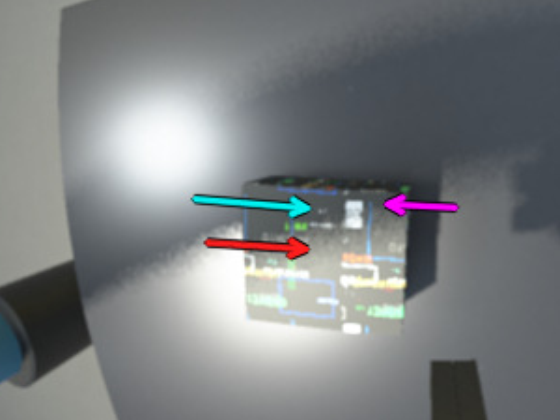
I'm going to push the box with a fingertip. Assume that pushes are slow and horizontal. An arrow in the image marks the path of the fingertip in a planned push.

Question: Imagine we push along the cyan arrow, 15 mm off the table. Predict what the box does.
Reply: It slides, and turns clockwise by about 15° (seen from above).

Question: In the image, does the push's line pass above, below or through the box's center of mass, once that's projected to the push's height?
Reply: Above it

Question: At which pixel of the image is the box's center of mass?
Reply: [330, 249]

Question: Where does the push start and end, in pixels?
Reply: From [195, 199] to [307, 208]
